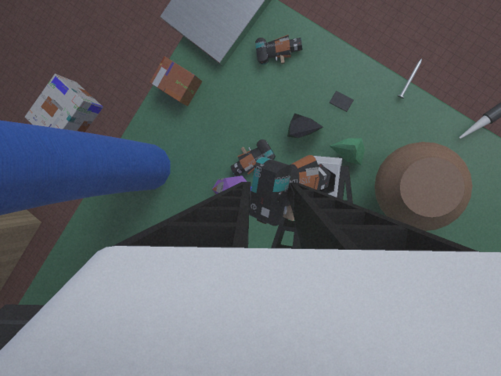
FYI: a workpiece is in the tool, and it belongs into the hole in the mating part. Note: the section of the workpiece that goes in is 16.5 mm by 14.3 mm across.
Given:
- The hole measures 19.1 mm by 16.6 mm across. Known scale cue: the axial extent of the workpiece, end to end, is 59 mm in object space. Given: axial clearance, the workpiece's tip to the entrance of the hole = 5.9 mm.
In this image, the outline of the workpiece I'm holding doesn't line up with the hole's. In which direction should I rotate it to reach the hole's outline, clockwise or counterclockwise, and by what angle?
Counterclockwise, 7°.
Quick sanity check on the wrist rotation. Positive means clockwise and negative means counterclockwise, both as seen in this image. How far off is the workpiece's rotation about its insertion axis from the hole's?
7°
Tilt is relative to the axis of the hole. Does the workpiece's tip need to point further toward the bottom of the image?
No
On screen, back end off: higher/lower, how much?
Higher, 2°
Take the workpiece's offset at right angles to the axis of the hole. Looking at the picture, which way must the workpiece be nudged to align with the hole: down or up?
Down
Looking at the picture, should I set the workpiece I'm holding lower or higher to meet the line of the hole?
lower
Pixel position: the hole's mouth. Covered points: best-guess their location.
(320, 181)
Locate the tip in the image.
(319, 176)
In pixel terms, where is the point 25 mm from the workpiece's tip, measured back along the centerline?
(297, 183)
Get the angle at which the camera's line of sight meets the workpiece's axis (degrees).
28
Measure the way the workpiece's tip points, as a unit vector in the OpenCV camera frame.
[0.61, -0.16, 0.77]
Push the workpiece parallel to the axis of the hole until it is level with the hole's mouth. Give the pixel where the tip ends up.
(320, 174)
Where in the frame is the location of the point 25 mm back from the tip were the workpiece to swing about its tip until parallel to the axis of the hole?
(313, 186)
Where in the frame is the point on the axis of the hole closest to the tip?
(318, 183)
